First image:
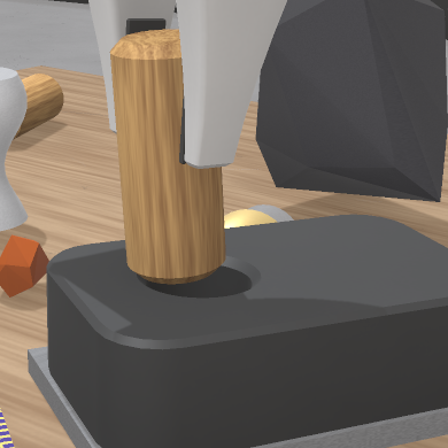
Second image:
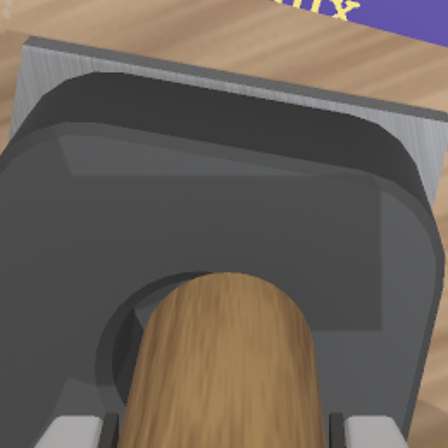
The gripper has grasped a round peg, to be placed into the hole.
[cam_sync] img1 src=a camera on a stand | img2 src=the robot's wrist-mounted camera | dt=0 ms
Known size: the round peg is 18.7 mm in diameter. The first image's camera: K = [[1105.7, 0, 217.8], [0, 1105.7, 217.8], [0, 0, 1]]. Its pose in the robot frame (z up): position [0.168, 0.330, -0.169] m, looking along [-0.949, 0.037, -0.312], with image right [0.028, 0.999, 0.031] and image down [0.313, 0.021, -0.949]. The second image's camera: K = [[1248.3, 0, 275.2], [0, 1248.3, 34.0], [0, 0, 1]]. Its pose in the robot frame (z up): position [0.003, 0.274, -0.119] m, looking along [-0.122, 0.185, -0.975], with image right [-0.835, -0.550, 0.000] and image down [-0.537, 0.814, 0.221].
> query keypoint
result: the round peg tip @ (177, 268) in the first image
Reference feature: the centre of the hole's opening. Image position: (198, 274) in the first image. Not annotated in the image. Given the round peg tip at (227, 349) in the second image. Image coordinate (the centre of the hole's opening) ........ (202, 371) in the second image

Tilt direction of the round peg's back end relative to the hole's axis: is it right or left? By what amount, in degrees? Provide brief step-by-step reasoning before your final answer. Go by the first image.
Tip at (177, 268)
30 mm back along its center line: (167, 114)
If it were straight, that would be at (180, 113)
The difference has a component of 13.2 px left
At about 5.55 px/mm, that's 13.2 / 5.55 = 2.4 mm
Its back end leans asin(2.4 / 30) = 5° that way, so its tip points right
=> 5 degrees left
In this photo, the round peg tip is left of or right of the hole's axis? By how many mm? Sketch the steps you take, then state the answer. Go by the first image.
Tip at (177, 268), hole at (198, 274)
Gap along the axis ≈ 0.8 mm
Pushed straight in, it lands at (177, 272)
Its miss has a component of 21.8 px left
Scale that way ≈ 5.29 px/mm
Offset = 21.8 / 5.29 = 4.1 mm
=> 4.1 mm left
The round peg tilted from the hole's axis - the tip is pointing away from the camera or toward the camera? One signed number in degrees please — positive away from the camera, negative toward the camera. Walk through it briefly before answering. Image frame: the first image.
Tip at (177, 268)
30 mm back along its center line: (167, 114)
If it were straight, that would be at (180, 113)
The difference has a component of 1.1 px toward the camera
At about 1.25 px/mm, that's 1.1 / 1.25 = 0.9 mm
Its back end leans asin(0.9 / 30) = 2° that way, so its tip points away from the camera
=> +2
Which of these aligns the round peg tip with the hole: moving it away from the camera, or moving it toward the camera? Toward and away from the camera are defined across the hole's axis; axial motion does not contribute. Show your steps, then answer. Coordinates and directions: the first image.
The first image: tip at (177, 268), hole at (198, 274)
The second image: tip at (227, 349), hole at (202, 371)
Let g be the gap along the axis, d the offset away from the first image's camera, and s the offset to the right in the first image
s ≈ -4.1 mm
In the first image it looks 0.9 mm out along the axis: 0.93 g + 0.36 d = 0.9
In the second image it looks 2.4 mm across the axis (right is positive): 0.89 d - 0.46 s = 2.4
Solving: g = 0.7 mm, d = 0.6 mm
=> Toward
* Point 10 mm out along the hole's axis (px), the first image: (200, 224)
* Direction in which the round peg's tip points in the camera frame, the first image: [0.05, 0.94, 0.34]
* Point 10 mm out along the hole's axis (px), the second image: (196, 419)
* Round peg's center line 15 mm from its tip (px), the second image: (224, 409)
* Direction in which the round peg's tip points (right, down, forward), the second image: [-0.02, -0.14, 0.99]
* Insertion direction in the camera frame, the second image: [0.00, -0.22, 0.98]
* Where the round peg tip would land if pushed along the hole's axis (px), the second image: (227, 345)
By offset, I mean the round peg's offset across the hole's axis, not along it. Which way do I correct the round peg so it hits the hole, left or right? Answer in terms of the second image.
left
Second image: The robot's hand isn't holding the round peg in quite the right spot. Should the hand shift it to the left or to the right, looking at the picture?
It should shift it to the left.
